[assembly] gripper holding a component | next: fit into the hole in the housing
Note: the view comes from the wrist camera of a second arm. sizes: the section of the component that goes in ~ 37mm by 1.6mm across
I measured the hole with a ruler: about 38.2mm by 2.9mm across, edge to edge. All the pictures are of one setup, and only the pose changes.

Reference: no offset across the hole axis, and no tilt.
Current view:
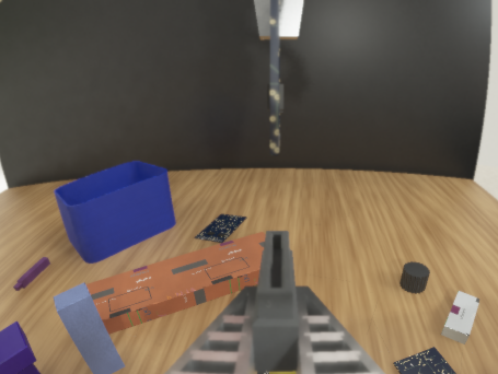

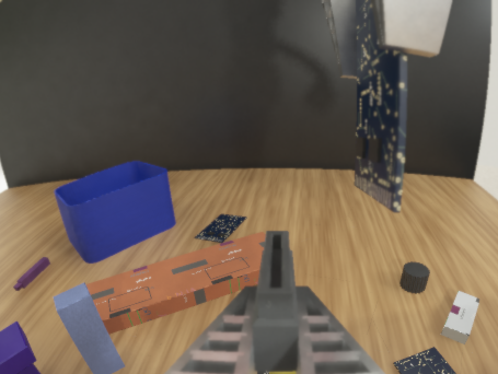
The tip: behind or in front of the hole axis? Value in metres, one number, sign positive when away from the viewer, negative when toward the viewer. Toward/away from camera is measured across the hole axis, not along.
0.004
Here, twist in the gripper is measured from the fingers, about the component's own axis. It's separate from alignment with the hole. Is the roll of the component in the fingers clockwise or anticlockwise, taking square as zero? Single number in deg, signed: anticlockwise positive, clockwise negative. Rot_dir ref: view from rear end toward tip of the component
0.0
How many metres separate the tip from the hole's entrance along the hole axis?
0.017 m

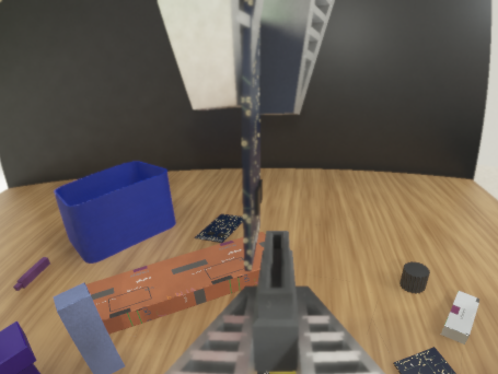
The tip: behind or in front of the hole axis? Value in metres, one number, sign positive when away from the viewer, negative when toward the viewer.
0.000
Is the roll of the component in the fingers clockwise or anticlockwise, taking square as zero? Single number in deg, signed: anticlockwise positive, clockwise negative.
27.2
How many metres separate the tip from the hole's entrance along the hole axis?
0.003 m

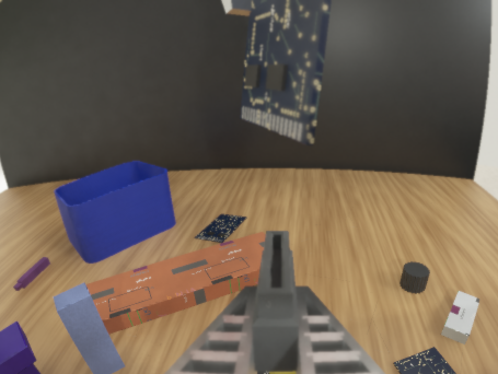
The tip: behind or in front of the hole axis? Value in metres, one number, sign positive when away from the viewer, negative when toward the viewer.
-0.003
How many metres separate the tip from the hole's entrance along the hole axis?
0.034 m

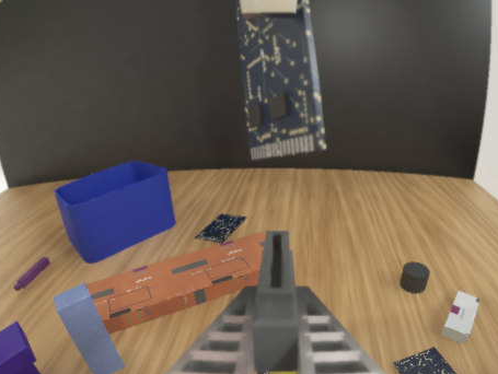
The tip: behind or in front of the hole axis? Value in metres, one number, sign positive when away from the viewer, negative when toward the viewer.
0.003
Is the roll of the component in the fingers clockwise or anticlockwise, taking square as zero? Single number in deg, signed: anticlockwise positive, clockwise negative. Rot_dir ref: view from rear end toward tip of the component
30.1
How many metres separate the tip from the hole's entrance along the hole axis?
0.027 m

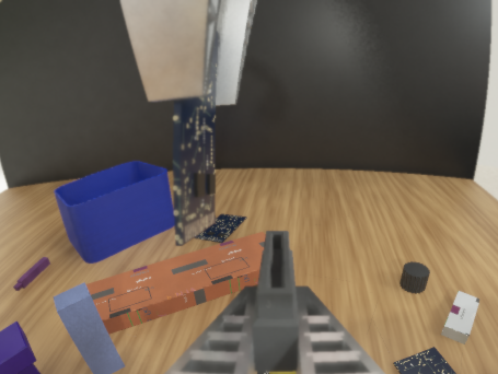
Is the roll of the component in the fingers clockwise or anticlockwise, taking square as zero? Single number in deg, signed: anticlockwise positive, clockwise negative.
0.2
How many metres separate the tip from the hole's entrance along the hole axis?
0.007 m

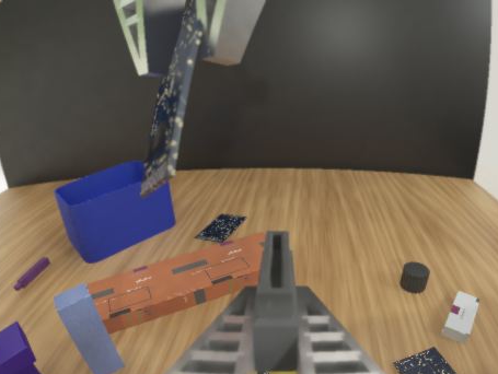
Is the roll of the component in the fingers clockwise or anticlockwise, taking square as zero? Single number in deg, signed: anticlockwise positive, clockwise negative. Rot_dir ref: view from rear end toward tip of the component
-32.6
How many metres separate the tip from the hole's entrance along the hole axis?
0.021 m

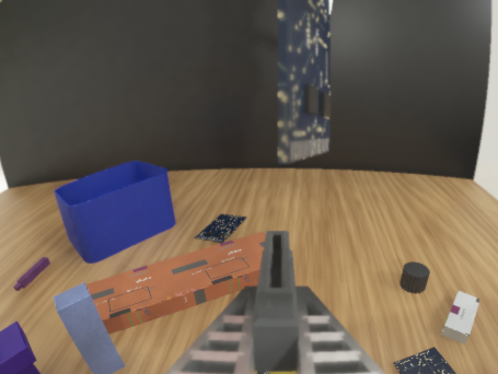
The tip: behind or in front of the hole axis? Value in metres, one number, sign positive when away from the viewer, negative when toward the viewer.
-0.008
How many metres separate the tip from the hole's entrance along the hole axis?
0.028 m
